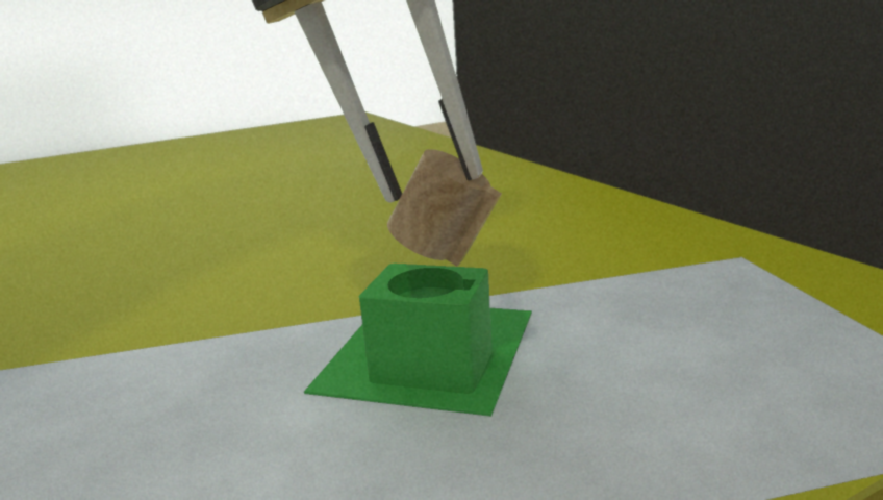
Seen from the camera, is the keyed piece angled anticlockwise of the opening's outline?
No
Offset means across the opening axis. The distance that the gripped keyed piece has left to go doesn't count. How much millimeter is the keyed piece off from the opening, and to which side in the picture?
1 mm to the left
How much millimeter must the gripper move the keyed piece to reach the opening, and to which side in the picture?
1 mm to the right
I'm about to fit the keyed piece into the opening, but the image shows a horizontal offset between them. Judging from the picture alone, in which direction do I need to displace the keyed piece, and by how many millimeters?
Right, 1 mm.
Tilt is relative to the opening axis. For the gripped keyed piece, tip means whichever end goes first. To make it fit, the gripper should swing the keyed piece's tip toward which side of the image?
Right
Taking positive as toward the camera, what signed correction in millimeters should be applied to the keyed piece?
-7 mm
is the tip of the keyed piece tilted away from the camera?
yes
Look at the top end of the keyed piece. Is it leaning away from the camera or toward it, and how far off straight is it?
Toward the camera, 7 degrees
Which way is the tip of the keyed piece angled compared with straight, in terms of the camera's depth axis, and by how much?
Away from the camera, 7°
